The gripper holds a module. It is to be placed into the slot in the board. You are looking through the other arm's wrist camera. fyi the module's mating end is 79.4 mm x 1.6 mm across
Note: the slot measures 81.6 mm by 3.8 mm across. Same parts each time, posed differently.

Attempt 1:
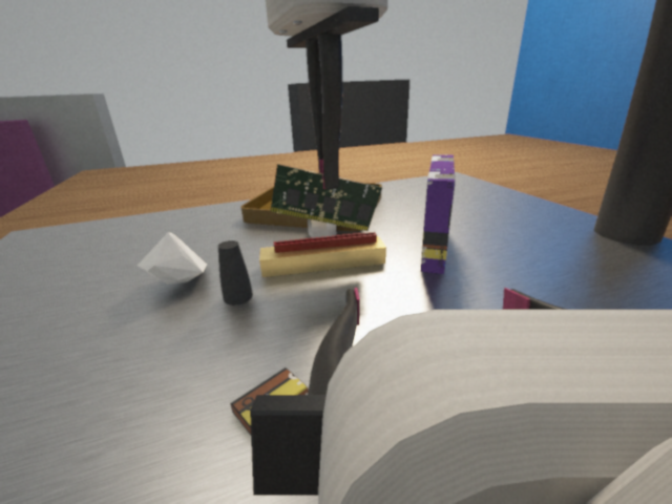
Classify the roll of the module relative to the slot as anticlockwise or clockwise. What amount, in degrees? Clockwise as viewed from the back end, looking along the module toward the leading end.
Clockwise, 8°

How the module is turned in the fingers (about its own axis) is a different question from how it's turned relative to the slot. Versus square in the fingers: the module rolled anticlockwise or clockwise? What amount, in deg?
Clockwise, 19°

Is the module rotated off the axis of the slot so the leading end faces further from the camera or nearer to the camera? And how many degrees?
Further, 9°
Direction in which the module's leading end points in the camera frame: [-0.23, 0.81, 0.54]

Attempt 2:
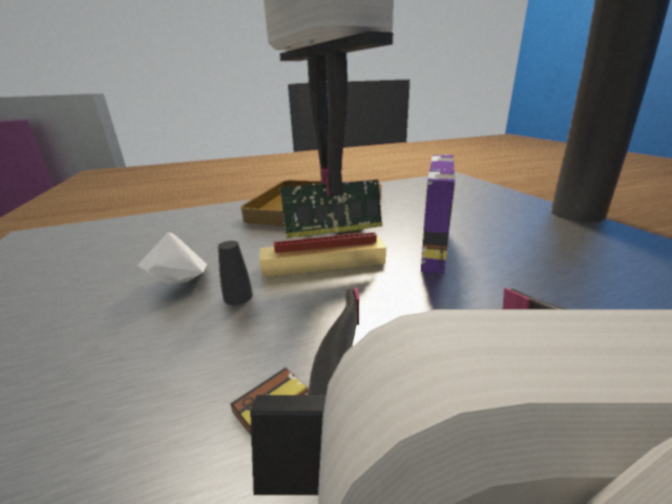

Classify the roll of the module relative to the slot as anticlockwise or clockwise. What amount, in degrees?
Anticlockwise, 7°

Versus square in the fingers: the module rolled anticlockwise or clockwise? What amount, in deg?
Clockwise, 16°

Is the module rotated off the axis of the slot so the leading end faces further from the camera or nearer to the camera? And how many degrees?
Nearer, 19°
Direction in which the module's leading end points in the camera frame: [0.11, 0.99, 0.12]
